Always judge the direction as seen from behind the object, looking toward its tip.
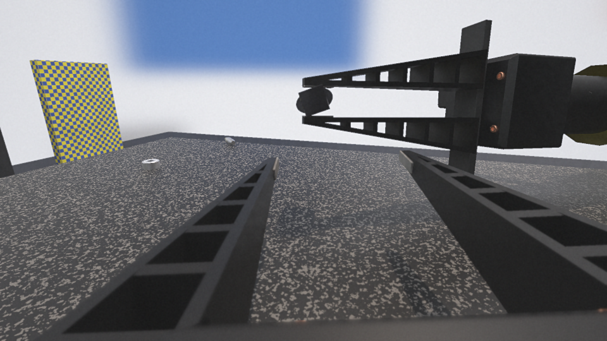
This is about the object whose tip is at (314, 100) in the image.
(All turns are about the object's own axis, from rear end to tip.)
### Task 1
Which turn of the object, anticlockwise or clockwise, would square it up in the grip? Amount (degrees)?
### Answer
Anticlockwise, 19°

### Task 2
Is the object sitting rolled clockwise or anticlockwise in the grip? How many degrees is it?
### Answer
Clockwise, 19°
